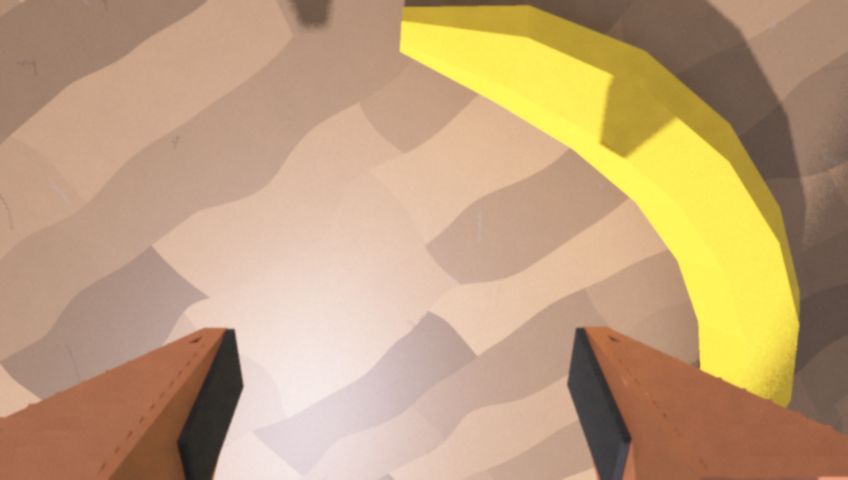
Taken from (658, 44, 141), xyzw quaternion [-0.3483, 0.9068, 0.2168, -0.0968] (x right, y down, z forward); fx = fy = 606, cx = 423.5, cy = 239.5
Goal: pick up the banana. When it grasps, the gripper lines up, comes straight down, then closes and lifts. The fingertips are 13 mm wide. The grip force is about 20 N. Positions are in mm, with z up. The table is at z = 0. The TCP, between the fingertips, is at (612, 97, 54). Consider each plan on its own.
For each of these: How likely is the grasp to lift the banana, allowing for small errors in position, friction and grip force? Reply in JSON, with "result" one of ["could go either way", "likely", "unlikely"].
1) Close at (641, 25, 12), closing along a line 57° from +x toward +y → {"result": "unlikely"}
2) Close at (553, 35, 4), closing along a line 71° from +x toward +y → {"result": "likely"}
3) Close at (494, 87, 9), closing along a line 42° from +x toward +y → {"result": "could go either way"}
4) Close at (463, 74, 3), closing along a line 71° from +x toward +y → {"result": "unlikely"}
